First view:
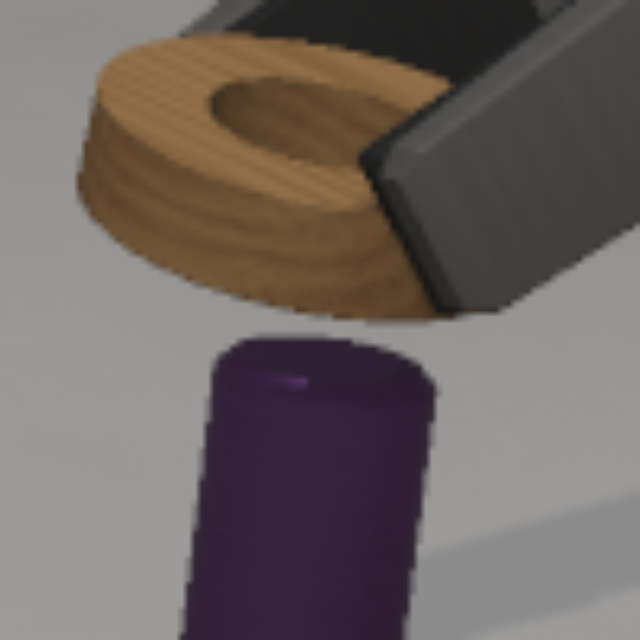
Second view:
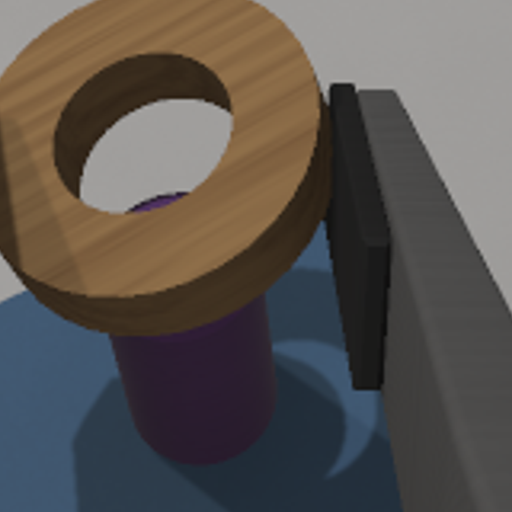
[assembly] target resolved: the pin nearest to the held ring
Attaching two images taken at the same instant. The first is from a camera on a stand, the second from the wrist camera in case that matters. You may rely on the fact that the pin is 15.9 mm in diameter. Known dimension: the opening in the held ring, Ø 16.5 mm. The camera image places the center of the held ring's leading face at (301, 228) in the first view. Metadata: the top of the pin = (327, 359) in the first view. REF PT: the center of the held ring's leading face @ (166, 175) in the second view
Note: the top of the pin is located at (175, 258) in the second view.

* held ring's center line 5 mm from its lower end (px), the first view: (315, 162)
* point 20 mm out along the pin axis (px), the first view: (362, 81)
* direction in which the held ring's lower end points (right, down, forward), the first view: [-0.16, 0.89, 0.42]
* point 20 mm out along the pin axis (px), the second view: (152, 145)
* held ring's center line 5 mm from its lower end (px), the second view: (151, 147)
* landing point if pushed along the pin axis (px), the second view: (176, 227)
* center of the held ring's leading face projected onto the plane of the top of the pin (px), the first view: (284, 359)
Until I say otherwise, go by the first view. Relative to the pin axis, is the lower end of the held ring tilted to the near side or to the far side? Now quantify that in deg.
far side, 9°
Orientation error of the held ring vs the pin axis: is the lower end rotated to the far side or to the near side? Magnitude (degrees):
far side, 9°
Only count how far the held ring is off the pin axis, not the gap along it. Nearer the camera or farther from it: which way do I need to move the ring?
Farther from it.
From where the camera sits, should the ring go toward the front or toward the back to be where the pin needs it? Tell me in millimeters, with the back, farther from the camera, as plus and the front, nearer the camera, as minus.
+1.6 mm
